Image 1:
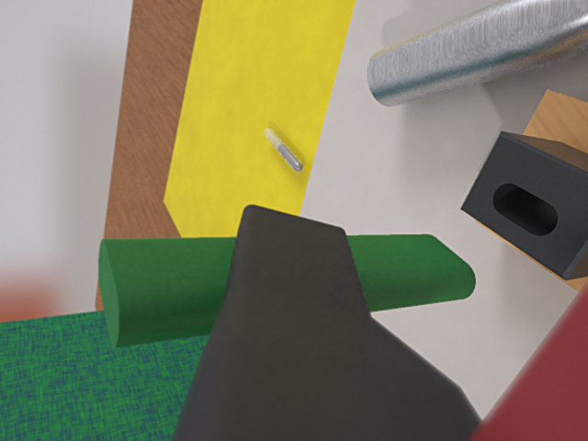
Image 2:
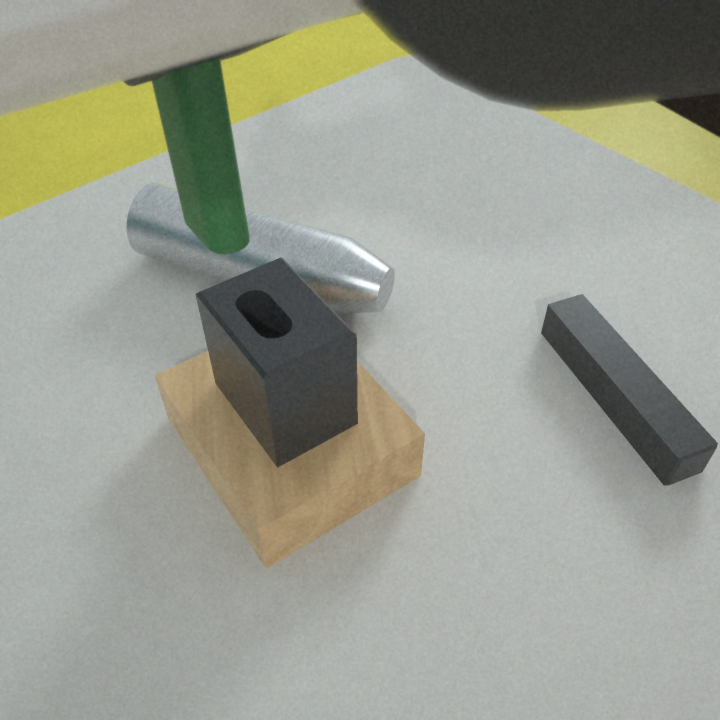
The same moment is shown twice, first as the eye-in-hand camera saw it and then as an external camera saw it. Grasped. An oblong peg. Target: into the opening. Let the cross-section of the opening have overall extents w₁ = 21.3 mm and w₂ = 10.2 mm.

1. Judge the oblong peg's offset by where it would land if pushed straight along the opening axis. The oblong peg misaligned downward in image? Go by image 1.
Yes
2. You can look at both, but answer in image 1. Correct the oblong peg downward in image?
No
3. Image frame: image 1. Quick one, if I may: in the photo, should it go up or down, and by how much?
Up, 14.3 mm
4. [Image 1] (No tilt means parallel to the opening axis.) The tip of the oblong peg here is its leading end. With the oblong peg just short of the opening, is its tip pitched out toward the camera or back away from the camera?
Out toward the camera
